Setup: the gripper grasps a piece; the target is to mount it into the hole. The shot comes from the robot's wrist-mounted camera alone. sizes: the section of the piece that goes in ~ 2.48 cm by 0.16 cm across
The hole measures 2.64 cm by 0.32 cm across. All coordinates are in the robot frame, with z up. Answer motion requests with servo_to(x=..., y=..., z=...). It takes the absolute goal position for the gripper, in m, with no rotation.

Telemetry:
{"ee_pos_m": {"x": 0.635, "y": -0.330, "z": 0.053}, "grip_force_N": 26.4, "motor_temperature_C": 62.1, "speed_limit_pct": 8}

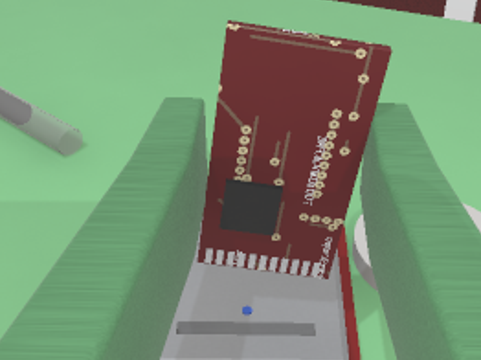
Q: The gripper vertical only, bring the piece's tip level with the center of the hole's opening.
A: servo_to(x=0.635, y=-0.330, z=0.042)
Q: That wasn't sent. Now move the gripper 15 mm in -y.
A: servo_to(x=0.635, y=-0.345, z=0.053)
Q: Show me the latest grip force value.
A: 26.4 N
